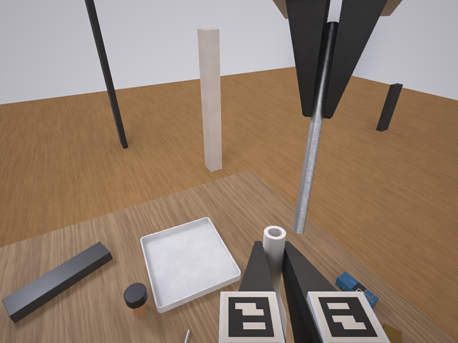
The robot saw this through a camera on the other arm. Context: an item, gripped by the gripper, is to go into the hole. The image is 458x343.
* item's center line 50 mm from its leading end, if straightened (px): [315, 102]
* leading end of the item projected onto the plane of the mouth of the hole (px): [296, 241]
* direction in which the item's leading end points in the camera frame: [-0.14, 0.99, 0.09]
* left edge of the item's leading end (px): [292, 230]

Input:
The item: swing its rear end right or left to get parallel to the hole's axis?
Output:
left

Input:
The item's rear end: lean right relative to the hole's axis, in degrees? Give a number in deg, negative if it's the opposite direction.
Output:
3

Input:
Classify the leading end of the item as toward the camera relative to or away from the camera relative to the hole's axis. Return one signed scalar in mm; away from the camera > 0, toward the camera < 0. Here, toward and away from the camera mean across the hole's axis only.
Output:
-4

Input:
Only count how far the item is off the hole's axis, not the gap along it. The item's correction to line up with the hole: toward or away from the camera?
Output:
Away

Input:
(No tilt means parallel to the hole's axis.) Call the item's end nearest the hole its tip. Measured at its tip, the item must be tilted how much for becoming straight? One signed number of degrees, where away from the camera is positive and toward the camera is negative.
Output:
+21°

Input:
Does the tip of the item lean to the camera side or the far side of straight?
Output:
It leans to the camera side, by 21°.
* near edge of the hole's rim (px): [274, 236]

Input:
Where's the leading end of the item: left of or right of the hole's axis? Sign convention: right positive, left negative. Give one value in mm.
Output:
9

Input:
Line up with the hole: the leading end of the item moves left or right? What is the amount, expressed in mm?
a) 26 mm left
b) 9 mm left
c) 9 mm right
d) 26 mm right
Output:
b
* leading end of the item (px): [298, 231]
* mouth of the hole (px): [274, 232]
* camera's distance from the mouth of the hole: 11.5 cm
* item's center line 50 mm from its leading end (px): [319, 103]
